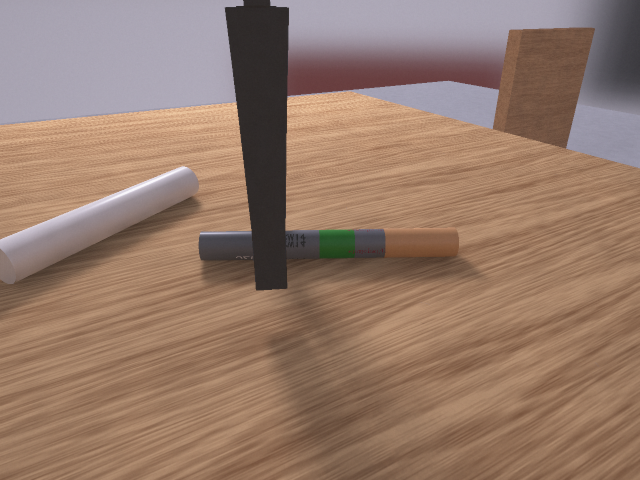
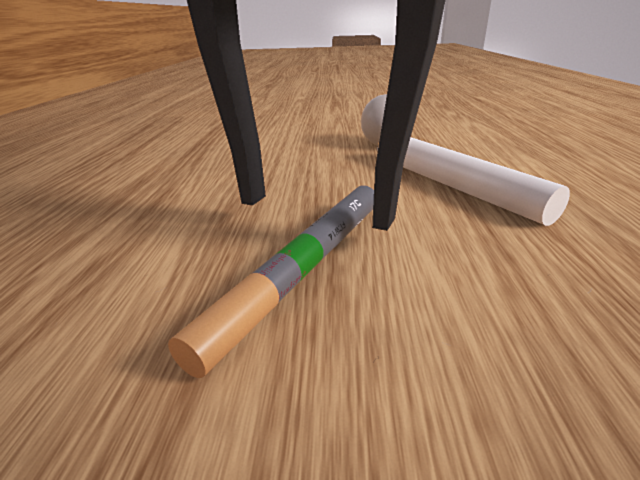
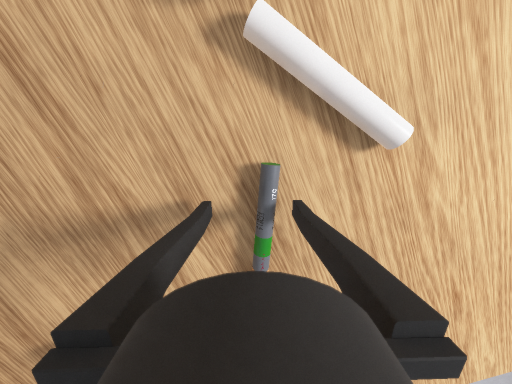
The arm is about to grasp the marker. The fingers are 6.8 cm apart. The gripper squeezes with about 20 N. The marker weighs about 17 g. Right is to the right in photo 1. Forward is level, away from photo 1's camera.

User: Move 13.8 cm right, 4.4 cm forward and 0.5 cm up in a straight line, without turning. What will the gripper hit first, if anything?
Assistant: Nothing
